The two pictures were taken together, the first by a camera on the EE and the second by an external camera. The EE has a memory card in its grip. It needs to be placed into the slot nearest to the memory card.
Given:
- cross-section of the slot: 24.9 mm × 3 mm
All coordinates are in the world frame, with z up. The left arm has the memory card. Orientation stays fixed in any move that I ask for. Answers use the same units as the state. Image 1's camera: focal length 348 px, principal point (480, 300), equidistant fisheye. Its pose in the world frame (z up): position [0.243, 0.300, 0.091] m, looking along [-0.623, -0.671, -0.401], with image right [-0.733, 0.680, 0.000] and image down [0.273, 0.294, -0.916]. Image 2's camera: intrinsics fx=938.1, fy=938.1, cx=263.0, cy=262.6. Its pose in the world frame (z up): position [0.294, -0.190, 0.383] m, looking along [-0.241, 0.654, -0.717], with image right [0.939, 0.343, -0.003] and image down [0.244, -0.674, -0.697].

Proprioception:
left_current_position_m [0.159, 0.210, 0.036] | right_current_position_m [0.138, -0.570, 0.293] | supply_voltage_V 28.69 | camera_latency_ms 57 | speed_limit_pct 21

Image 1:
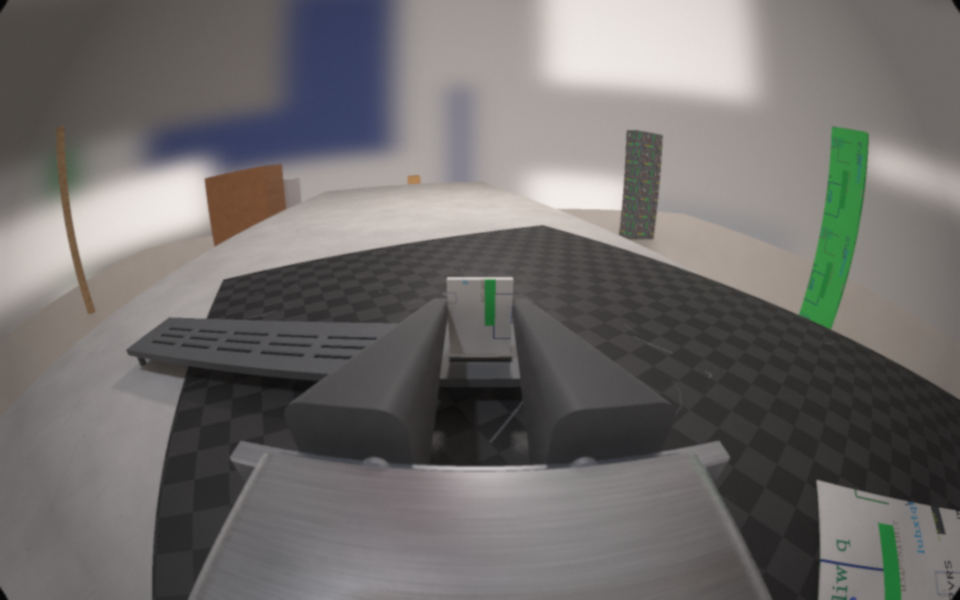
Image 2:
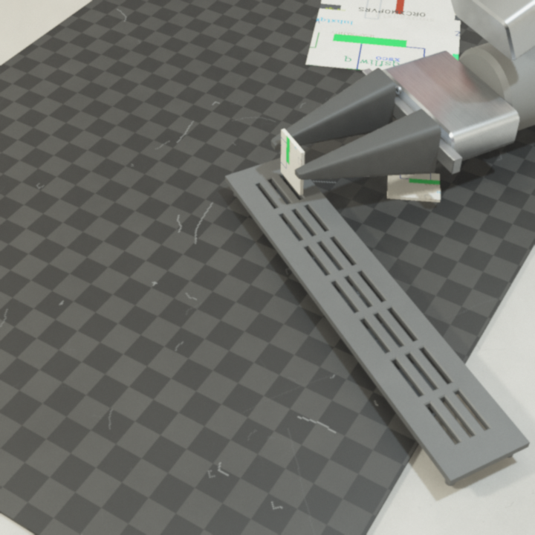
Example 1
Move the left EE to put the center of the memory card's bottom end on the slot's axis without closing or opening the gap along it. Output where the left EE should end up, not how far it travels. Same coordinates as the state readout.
[0.159, 0.210, 0.036]
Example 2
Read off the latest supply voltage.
28.69 V
